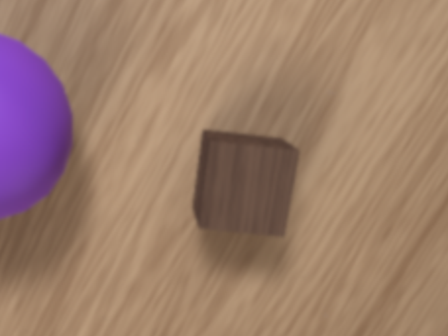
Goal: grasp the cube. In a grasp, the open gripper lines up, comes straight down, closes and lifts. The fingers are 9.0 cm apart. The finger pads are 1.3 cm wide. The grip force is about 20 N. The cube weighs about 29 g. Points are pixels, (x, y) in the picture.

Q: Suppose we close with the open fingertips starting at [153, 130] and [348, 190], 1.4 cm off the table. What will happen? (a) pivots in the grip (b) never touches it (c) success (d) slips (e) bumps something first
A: c
